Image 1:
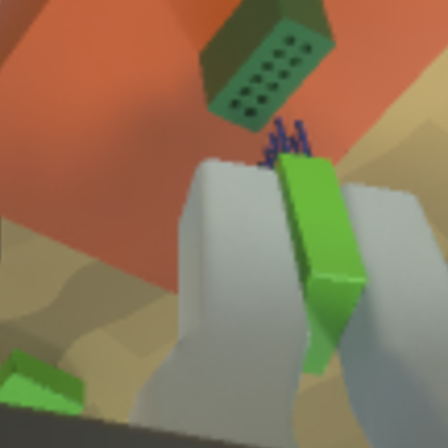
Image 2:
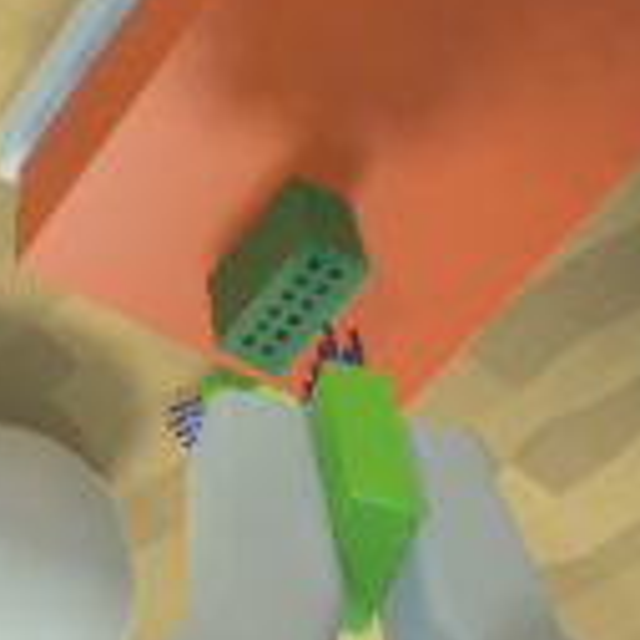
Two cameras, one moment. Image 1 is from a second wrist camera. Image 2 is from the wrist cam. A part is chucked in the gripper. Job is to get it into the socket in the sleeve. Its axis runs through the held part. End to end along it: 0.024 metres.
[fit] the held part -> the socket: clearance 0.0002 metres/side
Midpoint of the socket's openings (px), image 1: x=270, y=77
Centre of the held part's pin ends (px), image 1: x=274, y=158
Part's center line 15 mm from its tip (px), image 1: x=299, y=257
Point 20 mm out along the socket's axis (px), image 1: x=295, y=190
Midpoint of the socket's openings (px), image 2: x=291, y=309
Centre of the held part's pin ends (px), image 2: x=323, y=377
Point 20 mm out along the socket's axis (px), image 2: x=321, y=448
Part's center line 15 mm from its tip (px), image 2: x=343, y=489
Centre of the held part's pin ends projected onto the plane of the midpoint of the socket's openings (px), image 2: x=304, y=294
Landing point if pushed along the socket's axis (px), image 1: x=259, y=90
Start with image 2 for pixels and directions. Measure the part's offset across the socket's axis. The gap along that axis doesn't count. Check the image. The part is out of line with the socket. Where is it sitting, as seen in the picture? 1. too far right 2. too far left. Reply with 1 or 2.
1
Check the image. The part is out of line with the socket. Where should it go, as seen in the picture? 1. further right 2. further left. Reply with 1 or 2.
2
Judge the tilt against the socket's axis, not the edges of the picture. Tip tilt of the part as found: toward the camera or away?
As found, the tip is tilted 3° away from the camera.
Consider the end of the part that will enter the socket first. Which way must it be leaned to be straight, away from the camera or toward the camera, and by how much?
Toward the camera, 3°
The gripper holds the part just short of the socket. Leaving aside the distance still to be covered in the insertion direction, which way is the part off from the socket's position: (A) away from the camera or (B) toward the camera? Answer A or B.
B
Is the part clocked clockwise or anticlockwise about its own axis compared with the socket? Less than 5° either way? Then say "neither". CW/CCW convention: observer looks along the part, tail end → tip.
Anticlockwise
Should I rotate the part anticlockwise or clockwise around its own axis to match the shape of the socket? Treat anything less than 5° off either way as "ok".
Clockwise
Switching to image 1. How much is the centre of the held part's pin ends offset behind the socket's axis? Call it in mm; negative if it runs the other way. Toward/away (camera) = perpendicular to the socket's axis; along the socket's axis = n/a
1.8
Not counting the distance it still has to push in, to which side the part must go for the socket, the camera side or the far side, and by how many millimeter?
To the camera side, 1.8 mm.
